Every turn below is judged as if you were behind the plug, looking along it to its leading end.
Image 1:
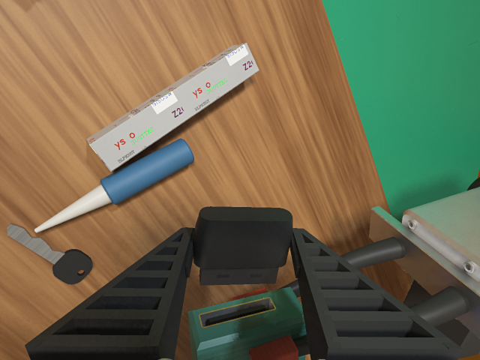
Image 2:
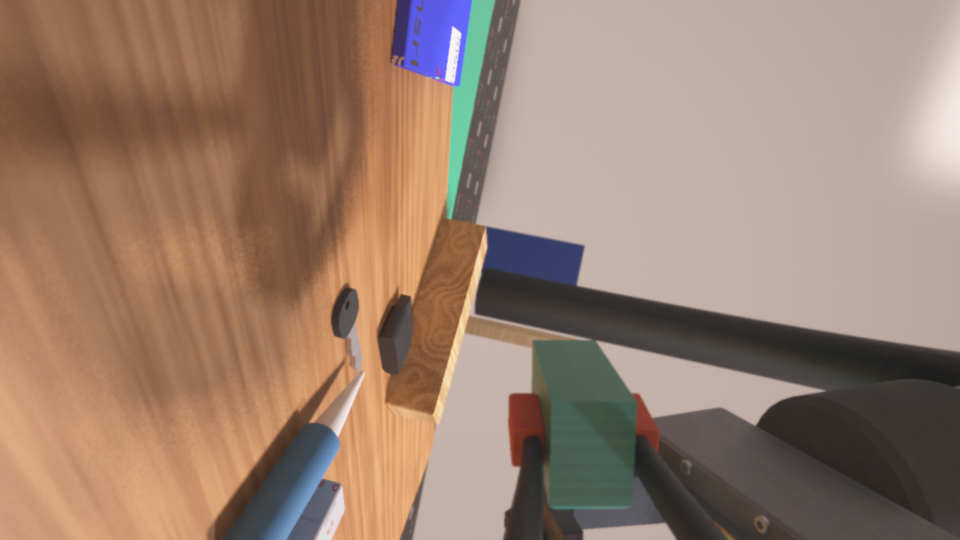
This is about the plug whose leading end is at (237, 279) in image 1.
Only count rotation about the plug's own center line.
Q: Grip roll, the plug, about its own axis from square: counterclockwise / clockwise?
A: Counterclockwise

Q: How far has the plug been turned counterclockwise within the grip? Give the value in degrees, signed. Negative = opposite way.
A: 9
